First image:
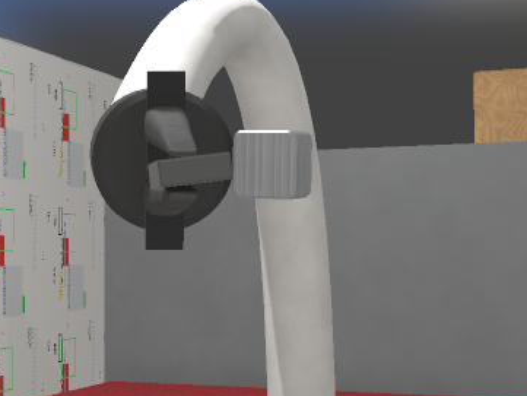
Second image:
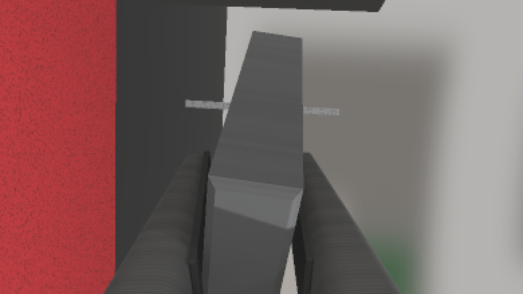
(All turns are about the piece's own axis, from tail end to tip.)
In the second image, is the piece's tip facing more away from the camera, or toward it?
Away

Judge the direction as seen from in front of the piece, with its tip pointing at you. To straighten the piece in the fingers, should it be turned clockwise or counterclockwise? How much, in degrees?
Clockwise, 7°
